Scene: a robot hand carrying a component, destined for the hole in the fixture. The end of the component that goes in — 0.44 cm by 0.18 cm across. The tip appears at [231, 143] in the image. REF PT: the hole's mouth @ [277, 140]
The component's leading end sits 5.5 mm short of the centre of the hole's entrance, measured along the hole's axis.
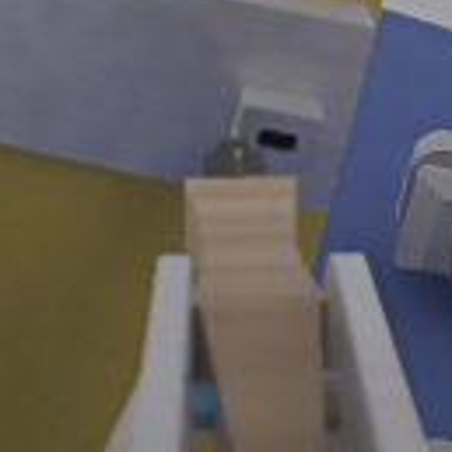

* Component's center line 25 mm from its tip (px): [241, 218]
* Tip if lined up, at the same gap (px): [278, 155]
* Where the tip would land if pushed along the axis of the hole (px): [230, 129]
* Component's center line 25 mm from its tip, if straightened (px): [233, 223]
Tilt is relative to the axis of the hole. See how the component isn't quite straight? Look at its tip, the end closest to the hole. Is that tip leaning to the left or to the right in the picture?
Left
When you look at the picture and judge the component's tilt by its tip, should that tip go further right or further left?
The tip should go further right.
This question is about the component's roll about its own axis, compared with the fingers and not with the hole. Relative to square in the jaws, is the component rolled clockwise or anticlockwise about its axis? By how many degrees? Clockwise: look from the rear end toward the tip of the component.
Hard to tell from this view: probably between 9.0° clockwise and 19.0° anticlockwise. A closer look or another angle would help.
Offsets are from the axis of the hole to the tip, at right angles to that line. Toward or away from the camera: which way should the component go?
Away from the camera
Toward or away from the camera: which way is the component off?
Toward the camera
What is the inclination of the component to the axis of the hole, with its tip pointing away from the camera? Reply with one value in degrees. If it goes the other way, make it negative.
1.1
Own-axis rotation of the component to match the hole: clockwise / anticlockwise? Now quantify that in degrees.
Can't tell exactly from this view: somewhere between 18.0° clockwise and 10.0° anticlockwise. I'd look again from closer, or from another side.
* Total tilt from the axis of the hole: 2.3°
